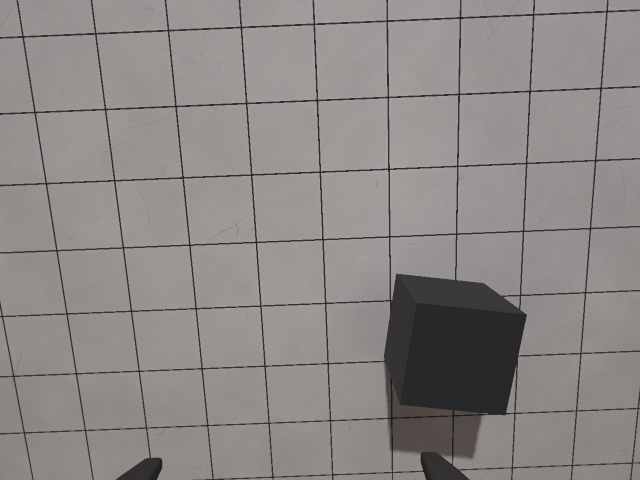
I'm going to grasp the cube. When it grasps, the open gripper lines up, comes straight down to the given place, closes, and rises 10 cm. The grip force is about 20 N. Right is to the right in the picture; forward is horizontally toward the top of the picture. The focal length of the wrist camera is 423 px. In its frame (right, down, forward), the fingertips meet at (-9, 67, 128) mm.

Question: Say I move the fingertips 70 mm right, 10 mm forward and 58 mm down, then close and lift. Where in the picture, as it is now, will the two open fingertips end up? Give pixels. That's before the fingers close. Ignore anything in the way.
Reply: (371, 347) and (551, 343)

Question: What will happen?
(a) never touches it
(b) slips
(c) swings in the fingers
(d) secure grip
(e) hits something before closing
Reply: d
